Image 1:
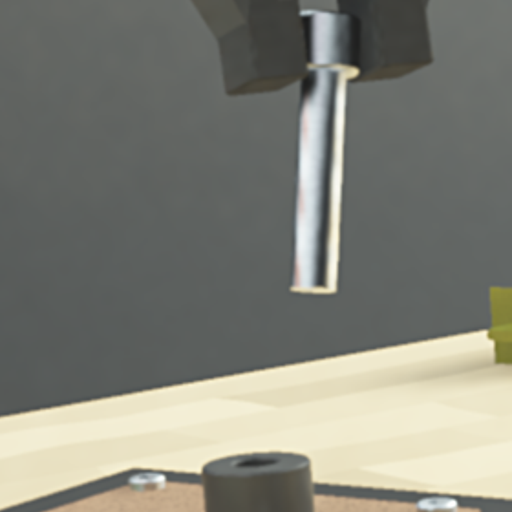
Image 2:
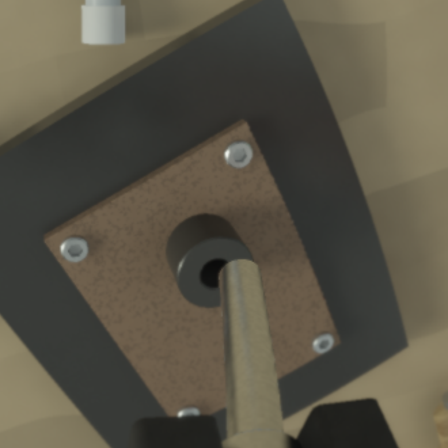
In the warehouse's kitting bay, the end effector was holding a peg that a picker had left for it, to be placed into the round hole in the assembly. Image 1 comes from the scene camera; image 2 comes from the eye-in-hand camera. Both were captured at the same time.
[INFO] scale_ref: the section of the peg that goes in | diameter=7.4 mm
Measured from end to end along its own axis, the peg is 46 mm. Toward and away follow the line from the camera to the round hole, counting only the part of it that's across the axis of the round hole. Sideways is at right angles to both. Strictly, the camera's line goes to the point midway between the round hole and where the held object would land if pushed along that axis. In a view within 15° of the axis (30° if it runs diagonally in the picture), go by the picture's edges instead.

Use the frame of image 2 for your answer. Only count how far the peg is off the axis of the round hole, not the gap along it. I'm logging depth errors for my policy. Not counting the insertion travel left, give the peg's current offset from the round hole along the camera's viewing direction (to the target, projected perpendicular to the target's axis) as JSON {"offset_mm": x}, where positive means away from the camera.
{"offset_mm": -18}
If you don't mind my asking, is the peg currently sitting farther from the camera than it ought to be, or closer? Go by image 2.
closer
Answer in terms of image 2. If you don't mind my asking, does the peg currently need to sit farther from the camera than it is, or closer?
farther
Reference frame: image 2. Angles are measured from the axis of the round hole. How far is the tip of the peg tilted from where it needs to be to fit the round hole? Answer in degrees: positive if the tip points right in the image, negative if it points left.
+15°
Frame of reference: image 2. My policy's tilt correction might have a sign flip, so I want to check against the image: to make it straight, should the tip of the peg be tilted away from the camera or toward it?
The tip should be tilted away from the camera.
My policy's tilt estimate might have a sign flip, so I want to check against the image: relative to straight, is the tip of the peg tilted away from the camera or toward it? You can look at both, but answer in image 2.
The tip is tilted toward the camera.
